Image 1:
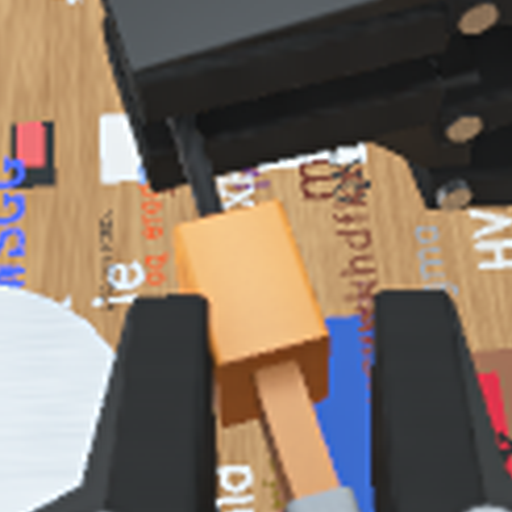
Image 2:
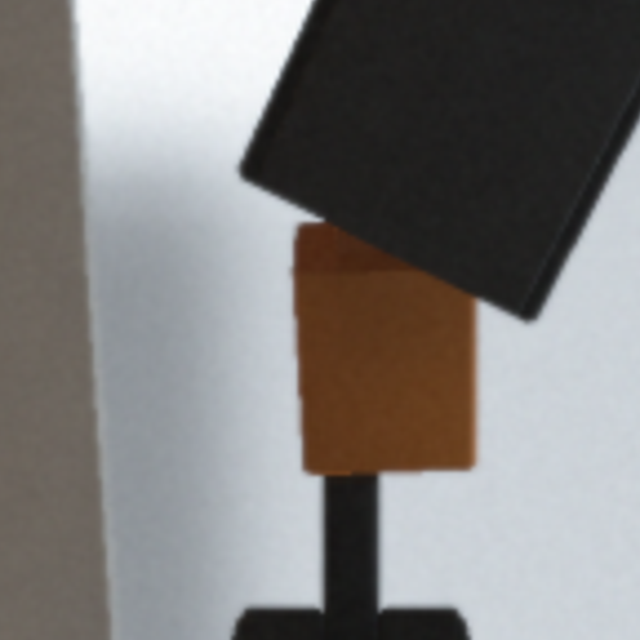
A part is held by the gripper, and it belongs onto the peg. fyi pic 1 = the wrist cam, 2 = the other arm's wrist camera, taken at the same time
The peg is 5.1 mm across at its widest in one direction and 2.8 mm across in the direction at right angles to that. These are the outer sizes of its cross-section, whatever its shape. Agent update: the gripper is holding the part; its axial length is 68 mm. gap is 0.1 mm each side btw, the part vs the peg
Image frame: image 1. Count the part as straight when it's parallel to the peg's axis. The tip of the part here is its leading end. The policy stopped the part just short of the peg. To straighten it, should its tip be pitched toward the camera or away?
Its tip should be pitched away from the camera.
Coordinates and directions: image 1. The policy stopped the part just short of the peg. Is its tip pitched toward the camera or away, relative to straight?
Its tip is pitched toward the camera.
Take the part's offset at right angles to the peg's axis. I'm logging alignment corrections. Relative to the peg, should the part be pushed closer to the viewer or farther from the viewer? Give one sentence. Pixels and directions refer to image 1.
It should be pushed farther from the viewer.
